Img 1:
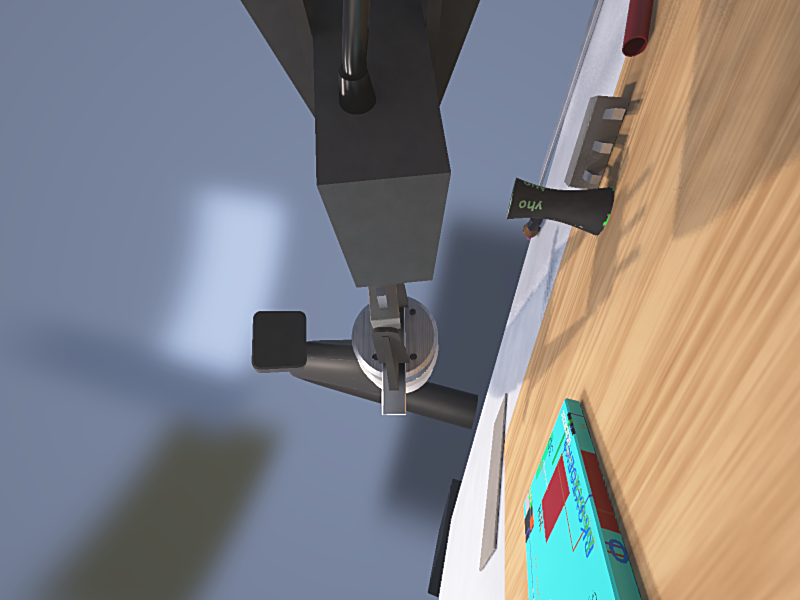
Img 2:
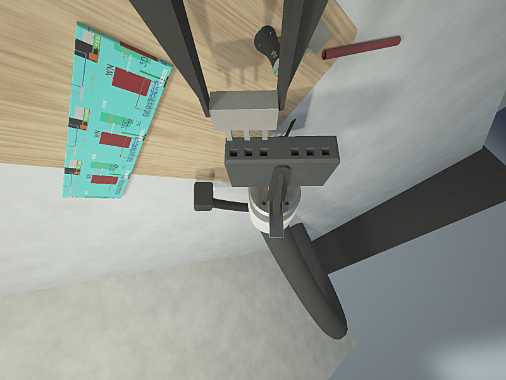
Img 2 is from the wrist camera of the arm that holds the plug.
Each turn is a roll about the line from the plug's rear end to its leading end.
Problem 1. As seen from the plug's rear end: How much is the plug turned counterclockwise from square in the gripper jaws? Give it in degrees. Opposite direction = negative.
-5
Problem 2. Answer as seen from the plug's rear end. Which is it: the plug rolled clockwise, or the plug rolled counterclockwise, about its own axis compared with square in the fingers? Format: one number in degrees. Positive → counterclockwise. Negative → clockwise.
-5
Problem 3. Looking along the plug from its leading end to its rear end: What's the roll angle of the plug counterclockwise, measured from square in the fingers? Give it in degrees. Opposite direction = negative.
5
